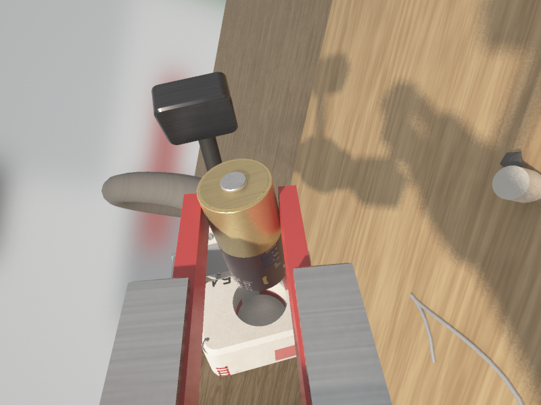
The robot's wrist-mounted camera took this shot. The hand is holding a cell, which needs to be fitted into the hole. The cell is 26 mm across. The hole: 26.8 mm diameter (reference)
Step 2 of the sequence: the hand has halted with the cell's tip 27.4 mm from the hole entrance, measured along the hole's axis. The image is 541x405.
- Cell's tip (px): (259, 264)
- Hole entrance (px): (259, 299)
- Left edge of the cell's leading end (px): (230, 270)
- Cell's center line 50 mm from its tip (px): (233, 183)
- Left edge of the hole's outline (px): (232, 303)
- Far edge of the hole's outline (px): (257, 276)
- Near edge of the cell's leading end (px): (263, 290)
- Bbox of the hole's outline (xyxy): [232, 276, 287, 326]
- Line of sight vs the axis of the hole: 28°
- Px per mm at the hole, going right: 2.0
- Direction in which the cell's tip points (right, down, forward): [0.15, 0.68, 0.71]
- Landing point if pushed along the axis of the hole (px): (263, 295)
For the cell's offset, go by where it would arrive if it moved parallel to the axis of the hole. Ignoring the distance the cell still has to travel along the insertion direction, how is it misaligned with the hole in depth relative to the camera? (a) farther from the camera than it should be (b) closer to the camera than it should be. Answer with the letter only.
a
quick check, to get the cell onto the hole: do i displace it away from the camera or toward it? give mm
toward the camera, 2.0 mm
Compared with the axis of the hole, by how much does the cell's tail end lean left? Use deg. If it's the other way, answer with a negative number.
6
